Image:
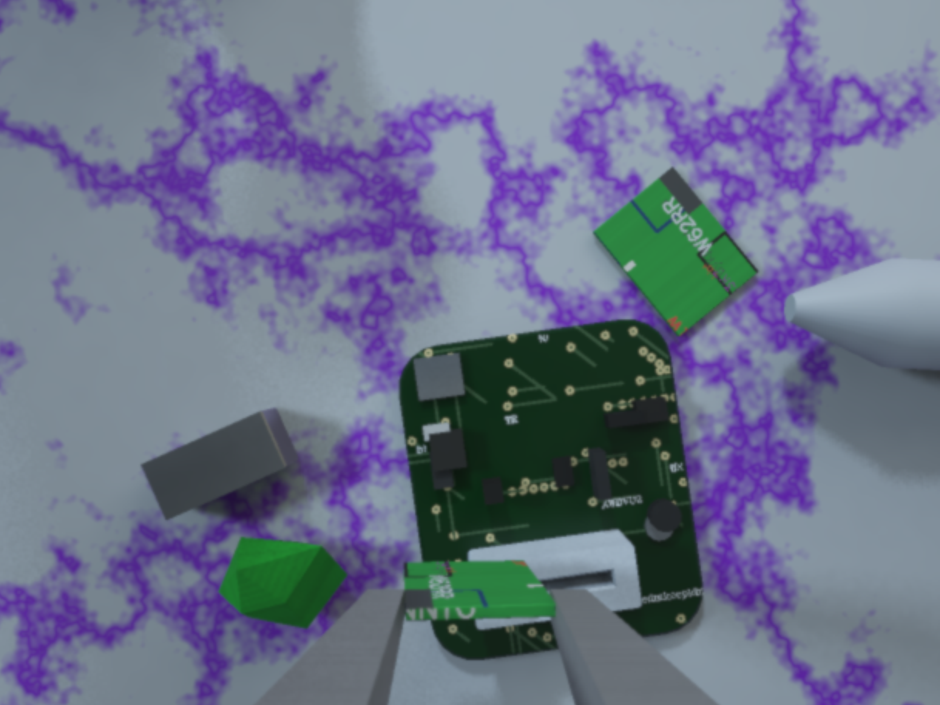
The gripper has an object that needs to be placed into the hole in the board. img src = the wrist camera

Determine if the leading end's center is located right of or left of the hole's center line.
Left
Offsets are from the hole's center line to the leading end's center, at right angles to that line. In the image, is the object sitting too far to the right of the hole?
No
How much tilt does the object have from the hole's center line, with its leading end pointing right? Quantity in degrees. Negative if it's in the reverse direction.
-5
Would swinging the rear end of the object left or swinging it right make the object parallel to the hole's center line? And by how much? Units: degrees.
5° left
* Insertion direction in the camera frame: [0.00, 0.00, 1.00]
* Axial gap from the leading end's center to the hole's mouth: 11.4 mm
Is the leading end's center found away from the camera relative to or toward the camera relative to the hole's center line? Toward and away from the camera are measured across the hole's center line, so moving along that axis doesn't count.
Toward
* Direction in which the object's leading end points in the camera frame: [-0.09, 0.04, 1.00]
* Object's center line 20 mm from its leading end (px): [474, 592]
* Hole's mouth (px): [555, 586]
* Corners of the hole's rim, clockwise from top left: [496, 587], [612, 571], [614, 585], [498, 601]
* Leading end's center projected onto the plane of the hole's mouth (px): [463, 552]
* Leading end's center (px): [464, 566]
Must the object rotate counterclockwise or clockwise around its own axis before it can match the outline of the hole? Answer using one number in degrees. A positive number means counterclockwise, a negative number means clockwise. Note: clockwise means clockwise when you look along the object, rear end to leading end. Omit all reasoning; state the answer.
8
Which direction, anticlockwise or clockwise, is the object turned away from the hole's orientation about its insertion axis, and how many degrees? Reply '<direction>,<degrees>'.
clockwise,8
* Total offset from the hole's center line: 20.9 mm
